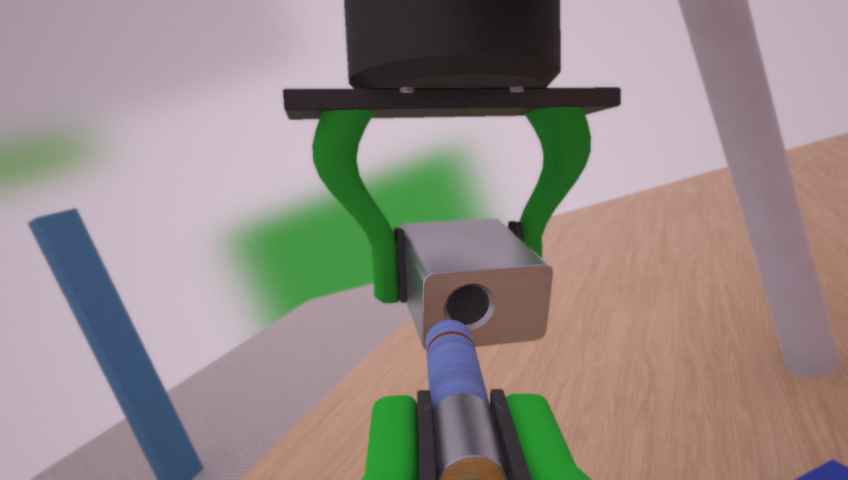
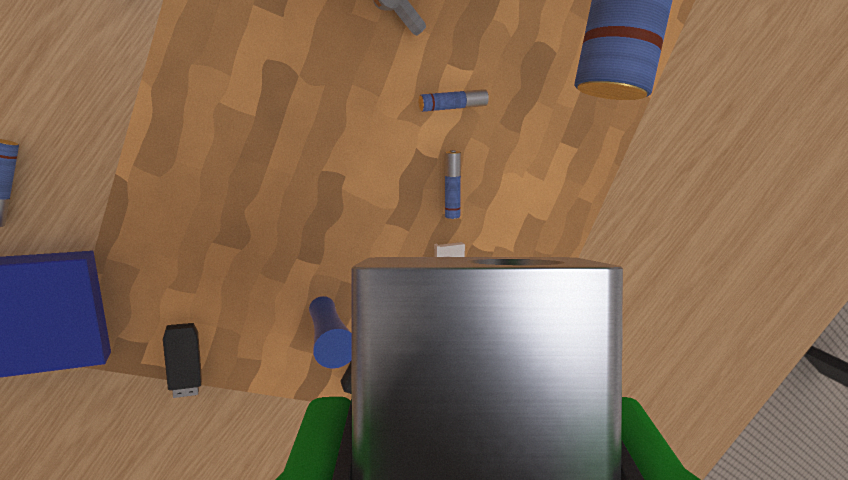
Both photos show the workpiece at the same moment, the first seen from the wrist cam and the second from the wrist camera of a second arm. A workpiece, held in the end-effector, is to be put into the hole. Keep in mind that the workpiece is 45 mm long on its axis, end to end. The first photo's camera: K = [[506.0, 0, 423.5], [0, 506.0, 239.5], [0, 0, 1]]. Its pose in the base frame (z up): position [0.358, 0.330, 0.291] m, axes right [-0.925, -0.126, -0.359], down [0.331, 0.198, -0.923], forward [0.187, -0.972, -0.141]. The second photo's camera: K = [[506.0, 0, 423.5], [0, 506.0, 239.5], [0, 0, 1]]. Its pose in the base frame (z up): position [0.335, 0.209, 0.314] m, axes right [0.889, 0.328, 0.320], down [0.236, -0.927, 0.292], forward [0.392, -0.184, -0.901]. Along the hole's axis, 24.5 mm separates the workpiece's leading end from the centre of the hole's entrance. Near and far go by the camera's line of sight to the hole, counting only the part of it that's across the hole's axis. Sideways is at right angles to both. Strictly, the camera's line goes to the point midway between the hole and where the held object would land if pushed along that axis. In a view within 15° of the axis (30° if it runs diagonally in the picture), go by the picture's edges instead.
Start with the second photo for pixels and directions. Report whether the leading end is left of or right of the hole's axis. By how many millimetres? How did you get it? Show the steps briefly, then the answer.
Leading end at (611,91), hole at (515,261)
Gap along the axis ≈ 24.5 mm
Pushed straight in, it lands at (609,264)
Its miss has a component of 94.5 px right
Scale that way ≈ 6.97 px/mm
Offset = 94.5 / 6.97 = 13.6 mm
=> right, 13.6 mm
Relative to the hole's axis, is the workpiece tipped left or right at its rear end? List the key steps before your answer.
Leading end at (611,91)
10 mm back along its center line: (627,19)
If it were straight, that would be at (612,20)
The difference has a component of 14.8 px right
At about 7.65 px/mm, that's 14.8 / 7.65 = 1.9 mm
Its rear end leans asin(1.9 / 10) = 11° that way, so its leading end points left
=> right
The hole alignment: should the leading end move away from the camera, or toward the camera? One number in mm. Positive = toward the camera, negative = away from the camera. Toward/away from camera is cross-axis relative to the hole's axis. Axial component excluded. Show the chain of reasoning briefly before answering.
The second photo: leading end at (611,91), hole at (515,261)
The first photo: leading end at (449,340), hole at (469,307)
Let g be the gap along the axis, d the offset away from the second photo's camera, and s the offset to the right in the second photo
s ≈ 13.5 mm
In the second photo it looks 24.2 mm out along the axis: 1.0 g + 0.07 d - 0.01 s = 24.2
In the first photo it looks -7.7 mm across the axis (right is positive): -0.71 d - 0.71 s = -7.7
Solving: g = 24.5 mm, d = -2.7 mm
=> -2.7
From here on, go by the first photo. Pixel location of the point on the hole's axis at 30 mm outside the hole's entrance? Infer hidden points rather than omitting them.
(508,371)
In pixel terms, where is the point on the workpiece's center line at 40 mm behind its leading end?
(469,467)
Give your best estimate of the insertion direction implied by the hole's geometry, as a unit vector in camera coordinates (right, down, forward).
[-0.21, -0.35, 0.91]
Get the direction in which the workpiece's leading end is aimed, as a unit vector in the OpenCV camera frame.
[-0.03, -0.28, 0.96]
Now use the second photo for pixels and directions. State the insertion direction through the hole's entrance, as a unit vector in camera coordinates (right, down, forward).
[0.00, 1.00, 0.02]
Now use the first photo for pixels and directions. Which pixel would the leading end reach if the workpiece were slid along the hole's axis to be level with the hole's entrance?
(425,291)
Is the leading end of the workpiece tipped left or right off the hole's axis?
right
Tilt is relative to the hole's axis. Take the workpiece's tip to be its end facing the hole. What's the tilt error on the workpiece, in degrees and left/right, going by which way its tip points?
7° right
